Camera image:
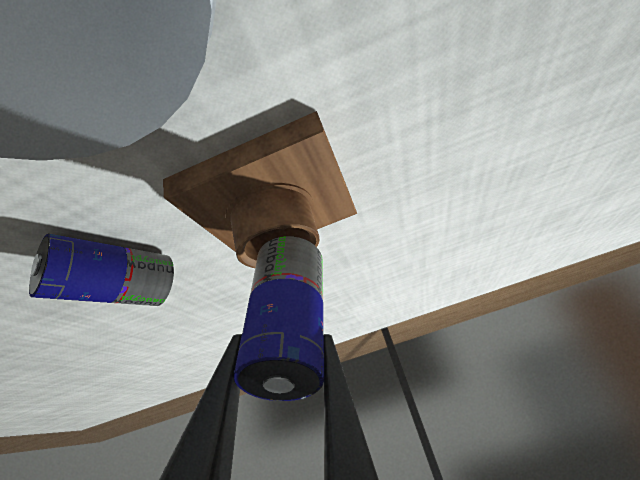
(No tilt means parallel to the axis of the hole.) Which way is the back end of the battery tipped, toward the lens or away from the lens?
Toward the lens
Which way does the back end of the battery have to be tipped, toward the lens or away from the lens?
Away from the lens
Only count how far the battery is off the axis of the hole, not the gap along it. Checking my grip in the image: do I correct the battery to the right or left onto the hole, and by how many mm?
Left, 3 mm
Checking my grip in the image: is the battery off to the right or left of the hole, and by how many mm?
Right, 3 mm
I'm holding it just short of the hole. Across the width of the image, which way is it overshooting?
To the right.
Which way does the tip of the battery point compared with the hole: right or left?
Right
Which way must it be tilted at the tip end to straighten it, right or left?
left
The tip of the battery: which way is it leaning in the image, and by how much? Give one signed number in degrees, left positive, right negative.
-14°
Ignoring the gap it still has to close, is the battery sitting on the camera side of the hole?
Yes
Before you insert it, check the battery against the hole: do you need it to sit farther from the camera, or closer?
Farther
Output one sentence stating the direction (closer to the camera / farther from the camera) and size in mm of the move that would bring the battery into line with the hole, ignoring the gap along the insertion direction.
Move it 4 mm farther from the camera.
